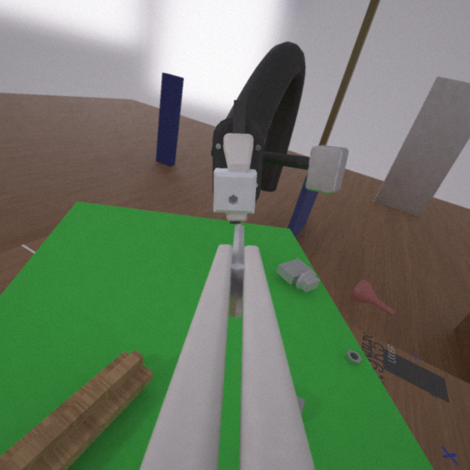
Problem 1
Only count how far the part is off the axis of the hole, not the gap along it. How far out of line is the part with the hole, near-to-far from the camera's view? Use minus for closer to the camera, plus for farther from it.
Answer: +14 mm
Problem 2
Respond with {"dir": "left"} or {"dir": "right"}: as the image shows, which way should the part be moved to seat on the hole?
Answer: {"dir": "left"}
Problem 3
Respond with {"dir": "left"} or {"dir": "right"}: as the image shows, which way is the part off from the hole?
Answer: {"dir": "right"}
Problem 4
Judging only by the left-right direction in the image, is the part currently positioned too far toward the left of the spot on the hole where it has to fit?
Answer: No
